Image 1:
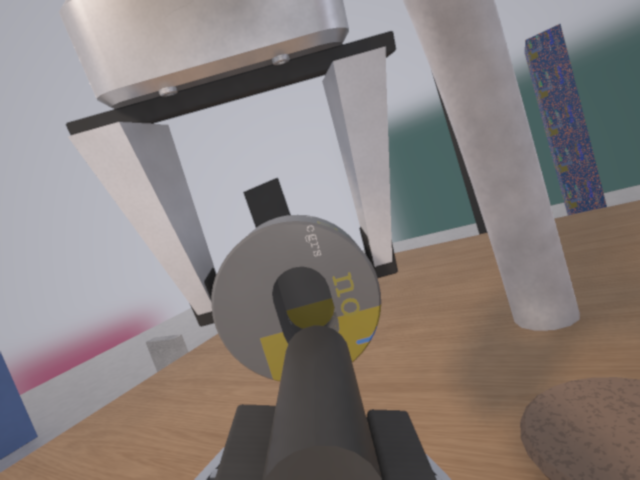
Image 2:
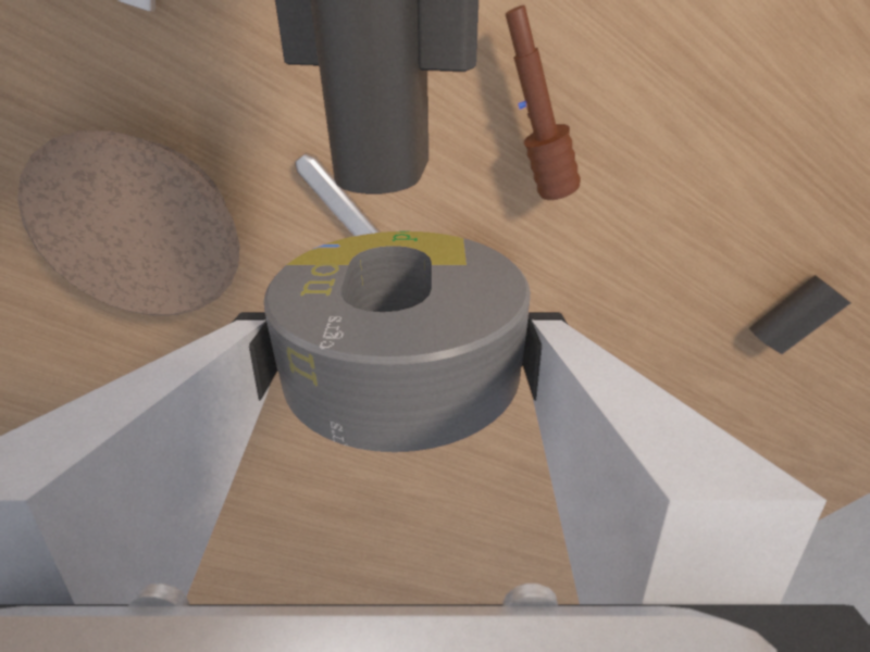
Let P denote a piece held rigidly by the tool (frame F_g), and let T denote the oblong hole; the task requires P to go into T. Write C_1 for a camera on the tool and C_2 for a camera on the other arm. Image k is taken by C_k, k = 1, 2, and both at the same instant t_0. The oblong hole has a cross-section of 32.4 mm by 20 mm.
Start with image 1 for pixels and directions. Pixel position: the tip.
[320, 376]
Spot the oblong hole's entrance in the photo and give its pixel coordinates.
[306, 311]
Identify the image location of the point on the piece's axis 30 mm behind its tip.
[323, 448]
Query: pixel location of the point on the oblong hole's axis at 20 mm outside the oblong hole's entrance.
[305, 336]
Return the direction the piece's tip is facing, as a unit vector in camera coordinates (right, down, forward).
[-0.02, -0.10, 0.99]
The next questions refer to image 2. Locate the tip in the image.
[384, 167]
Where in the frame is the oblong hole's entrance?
[388, 275]
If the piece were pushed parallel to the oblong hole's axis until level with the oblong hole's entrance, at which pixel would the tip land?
[388, 251]
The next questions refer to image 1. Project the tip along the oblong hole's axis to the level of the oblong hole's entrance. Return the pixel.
[318, 343]
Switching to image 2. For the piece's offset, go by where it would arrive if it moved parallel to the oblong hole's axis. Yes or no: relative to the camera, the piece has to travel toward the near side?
Yes
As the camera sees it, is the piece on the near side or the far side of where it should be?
the far side
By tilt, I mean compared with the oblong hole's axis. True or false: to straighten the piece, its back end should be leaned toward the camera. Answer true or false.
false
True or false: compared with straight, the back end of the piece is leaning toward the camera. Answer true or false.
true
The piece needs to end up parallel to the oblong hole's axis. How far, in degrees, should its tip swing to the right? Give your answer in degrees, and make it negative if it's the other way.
-0.8
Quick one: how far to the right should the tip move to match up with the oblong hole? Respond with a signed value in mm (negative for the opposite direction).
-0.4
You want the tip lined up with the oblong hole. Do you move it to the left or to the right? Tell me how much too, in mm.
left, 0.4 mm
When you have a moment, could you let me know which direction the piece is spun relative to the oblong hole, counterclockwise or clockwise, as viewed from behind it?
Clockwise
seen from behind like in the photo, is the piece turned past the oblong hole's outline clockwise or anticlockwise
clockwise
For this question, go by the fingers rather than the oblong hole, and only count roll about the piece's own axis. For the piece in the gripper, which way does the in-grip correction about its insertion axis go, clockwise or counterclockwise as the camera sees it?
clockwise
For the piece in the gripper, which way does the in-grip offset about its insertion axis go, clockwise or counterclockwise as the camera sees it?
counterclockwise
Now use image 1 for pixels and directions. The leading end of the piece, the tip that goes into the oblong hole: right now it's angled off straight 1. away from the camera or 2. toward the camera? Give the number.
1
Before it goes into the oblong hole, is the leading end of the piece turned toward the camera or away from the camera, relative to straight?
away
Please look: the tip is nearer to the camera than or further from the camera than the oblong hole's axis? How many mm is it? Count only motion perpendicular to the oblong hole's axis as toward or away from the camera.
further, 12.3 mm
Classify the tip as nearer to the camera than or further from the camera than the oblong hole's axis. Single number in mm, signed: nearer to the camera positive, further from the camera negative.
-12.3
